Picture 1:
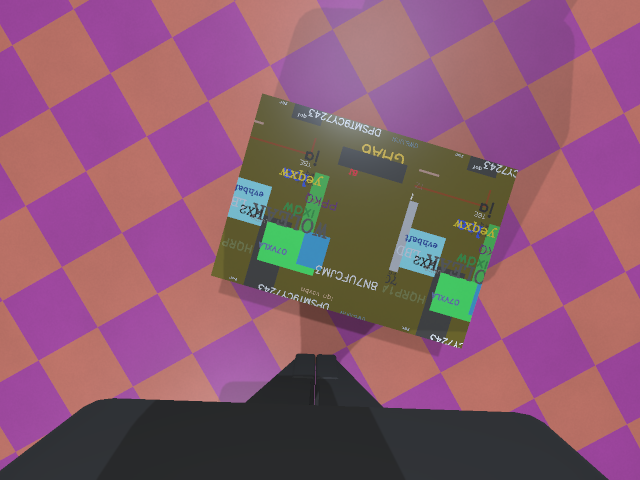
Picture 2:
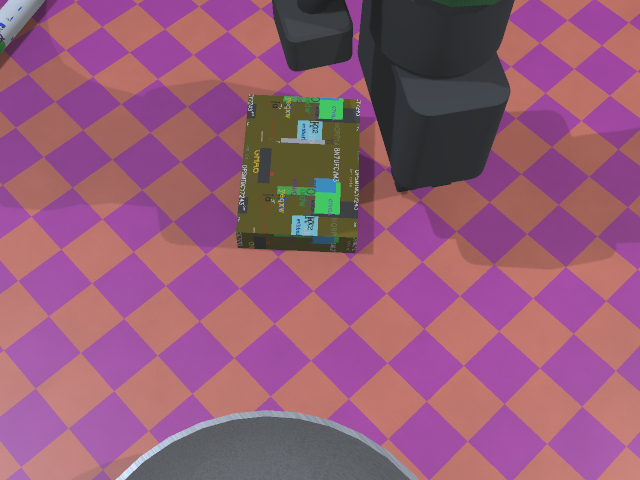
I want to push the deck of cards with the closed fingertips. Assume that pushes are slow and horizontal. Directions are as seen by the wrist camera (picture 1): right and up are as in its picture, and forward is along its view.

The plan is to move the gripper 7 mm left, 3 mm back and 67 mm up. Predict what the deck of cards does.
It slides, and turns clockwise by about 30° (seen from above).
